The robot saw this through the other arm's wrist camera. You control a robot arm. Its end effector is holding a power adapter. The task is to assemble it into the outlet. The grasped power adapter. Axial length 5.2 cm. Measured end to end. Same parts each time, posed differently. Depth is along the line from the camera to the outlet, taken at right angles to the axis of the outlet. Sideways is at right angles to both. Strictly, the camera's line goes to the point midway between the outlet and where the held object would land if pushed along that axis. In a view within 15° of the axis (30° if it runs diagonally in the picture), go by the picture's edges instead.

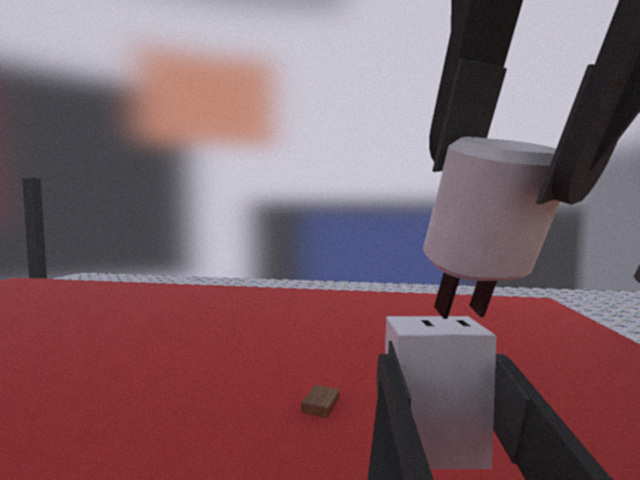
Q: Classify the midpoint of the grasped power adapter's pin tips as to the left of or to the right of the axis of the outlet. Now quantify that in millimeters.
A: 4.1 mm right
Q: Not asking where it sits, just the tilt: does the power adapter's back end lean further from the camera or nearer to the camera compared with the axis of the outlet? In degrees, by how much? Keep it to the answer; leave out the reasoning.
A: 18.0° nearer
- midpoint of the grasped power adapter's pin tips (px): (458, 312)
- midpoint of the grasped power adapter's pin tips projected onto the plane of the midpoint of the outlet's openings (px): (457, 335)

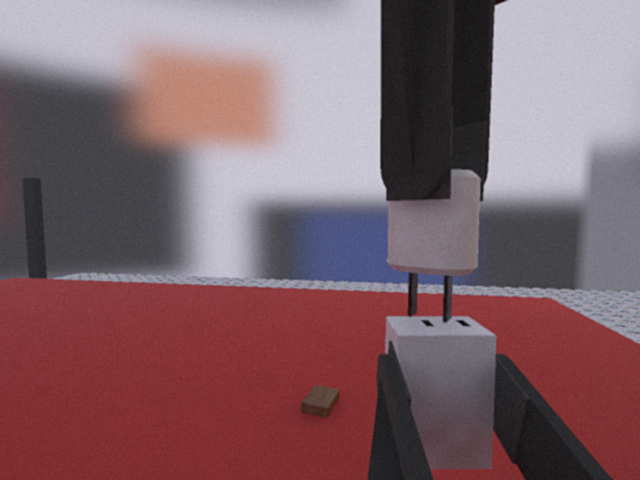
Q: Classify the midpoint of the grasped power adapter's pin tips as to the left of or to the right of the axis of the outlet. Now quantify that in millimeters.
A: 5.5 mm left
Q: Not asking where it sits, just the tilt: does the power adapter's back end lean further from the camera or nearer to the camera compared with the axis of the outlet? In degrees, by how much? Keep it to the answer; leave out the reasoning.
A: 0.1° nearer
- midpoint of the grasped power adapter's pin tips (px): (429, 317)
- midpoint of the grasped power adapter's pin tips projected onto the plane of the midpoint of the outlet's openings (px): (429, 319)

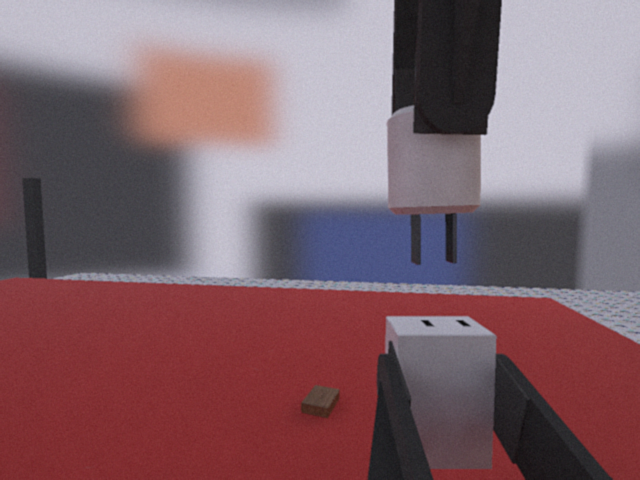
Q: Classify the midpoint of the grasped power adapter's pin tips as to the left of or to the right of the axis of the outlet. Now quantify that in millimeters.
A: 4.3 mm left
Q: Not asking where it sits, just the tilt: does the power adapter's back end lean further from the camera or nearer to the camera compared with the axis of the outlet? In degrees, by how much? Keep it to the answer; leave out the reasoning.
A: 0.9° nearer
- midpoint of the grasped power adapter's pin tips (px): (433, 263)
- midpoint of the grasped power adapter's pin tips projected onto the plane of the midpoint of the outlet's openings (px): (432, 322)

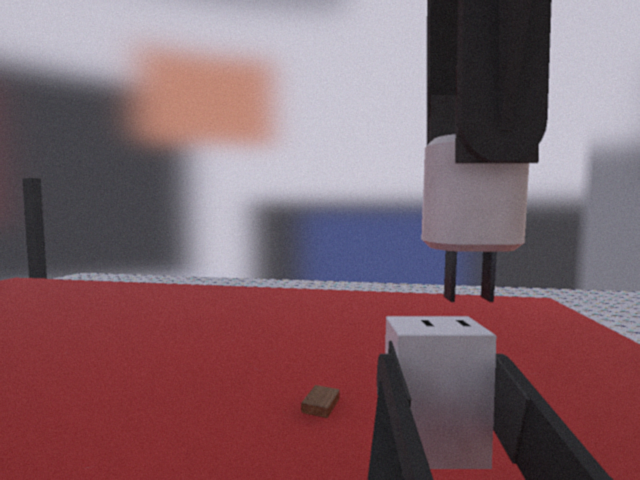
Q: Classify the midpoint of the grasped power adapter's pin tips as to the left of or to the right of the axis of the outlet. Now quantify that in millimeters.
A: 7.2 mm right
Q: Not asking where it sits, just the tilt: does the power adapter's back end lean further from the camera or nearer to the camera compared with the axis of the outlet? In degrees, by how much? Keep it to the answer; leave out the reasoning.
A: 2.2° nearer
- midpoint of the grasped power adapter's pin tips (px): (468, 300)
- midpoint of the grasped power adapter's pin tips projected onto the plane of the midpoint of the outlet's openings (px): (467, 329)

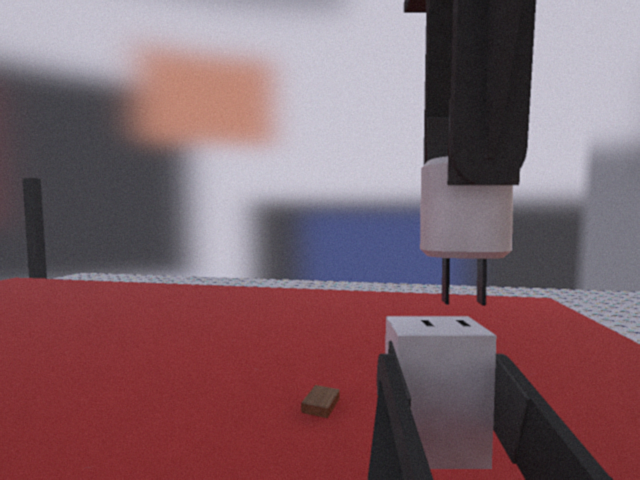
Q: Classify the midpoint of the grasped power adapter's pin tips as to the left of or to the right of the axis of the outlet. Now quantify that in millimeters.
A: 5.9 mm right
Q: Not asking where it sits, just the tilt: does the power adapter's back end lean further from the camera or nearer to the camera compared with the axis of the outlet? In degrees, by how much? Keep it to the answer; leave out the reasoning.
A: 1.4° further
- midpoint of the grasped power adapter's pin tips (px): (463, 303)
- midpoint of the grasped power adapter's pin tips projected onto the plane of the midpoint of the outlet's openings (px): (462, 318)

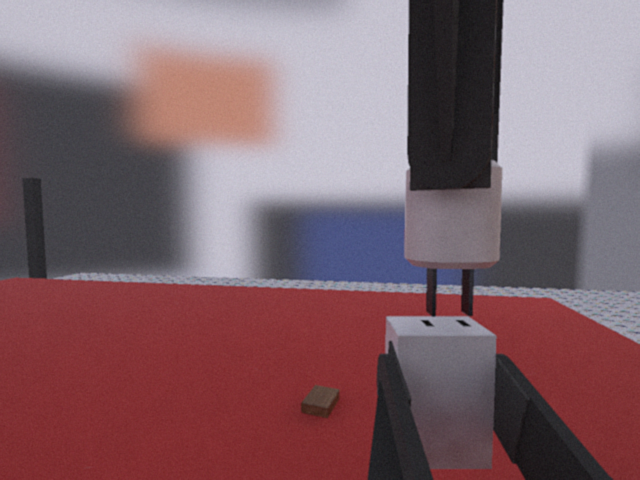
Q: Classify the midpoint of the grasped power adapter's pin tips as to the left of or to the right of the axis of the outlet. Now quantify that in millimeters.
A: 1.1 mm right
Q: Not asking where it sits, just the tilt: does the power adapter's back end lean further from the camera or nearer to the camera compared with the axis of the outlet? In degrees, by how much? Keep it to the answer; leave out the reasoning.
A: 0.5° nearer
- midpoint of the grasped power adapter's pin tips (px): (448, 314)
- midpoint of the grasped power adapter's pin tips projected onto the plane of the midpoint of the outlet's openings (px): (448, 324)

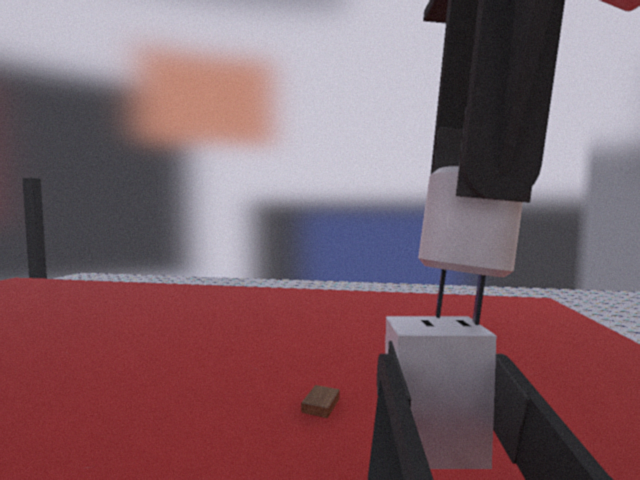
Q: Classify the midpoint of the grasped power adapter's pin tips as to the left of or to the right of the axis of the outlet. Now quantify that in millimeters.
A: 3.7 mm right
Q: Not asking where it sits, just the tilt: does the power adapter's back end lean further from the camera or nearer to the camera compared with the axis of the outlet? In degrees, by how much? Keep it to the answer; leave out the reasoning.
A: 6.0° further
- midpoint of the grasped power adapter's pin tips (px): (456, 320)
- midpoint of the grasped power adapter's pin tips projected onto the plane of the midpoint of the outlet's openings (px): (456, 323)

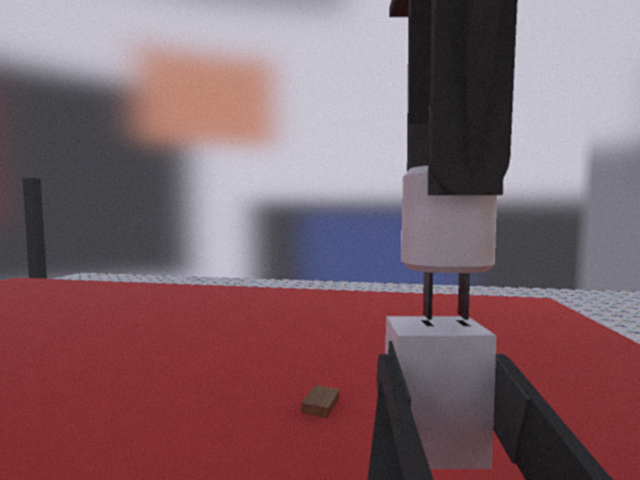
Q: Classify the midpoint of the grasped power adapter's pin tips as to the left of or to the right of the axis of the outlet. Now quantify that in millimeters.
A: 0.0 mm
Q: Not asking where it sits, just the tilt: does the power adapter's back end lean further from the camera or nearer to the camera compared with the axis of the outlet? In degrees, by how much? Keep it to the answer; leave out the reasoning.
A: 0.0°
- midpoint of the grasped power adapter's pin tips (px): (445, 317)
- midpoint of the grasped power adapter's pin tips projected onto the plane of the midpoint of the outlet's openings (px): (445, 322)
